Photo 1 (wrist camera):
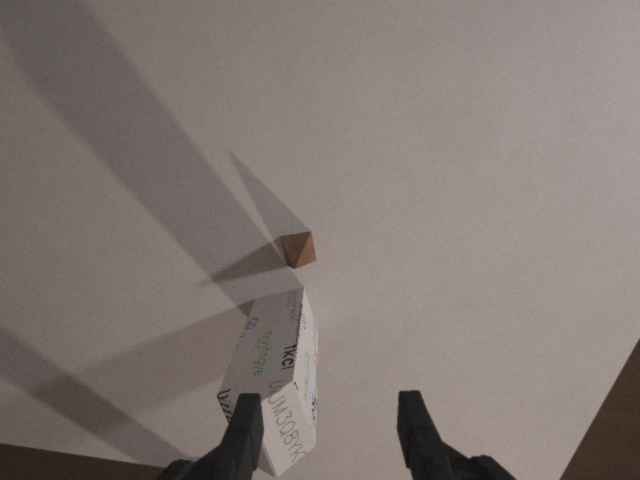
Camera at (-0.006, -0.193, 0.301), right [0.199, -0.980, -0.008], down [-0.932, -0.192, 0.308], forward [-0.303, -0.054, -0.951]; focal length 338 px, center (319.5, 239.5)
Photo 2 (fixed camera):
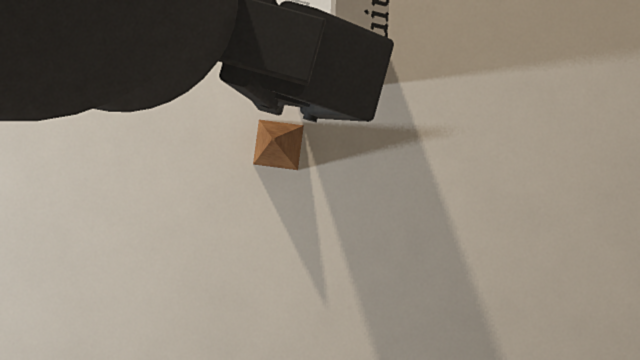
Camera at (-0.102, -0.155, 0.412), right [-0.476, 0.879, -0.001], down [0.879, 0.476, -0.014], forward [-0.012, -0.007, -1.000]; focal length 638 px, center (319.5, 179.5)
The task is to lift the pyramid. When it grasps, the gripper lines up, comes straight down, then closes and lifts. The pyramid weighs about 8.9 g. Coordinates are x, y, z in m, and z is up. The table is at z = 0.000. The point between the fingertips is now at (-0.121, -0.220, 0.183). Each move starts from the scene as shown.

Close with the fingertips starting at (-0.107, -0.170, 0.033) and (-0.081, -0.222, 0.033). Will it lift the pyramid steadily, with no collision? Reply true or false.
false

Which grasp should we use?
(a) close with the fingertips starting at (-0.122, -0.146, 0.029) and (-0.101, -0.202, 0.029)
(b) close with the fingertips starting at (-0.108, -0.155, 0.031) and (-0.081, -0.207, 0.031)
(a)

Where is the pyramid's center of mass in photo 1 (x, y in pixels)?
(297, 253)

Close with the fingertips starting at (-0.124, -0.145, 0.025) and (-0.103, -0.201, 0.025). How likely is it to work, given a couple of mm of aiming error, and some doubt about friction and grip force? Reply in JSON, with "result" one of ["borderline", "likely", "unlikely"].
{"result": "likely"}

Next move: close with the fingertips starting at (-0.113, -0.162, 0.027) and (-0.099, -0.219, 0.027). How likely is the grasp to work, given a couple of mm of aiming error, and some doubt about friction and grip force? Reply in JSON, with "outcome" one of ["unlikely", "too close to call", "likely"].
{"outcome": "likely"}

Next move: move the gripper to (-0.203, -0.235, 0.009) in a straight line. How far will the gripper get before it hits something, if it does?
About 0.048 m

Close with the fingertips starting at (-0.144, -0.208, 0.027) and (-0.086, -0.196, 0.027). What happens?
A finger hits the carton on the way in.

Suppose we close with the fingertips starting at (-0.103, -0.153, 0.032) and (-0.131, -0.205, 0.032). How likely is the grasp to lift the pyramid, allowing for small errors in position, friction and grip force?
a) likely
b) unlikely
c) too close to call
c
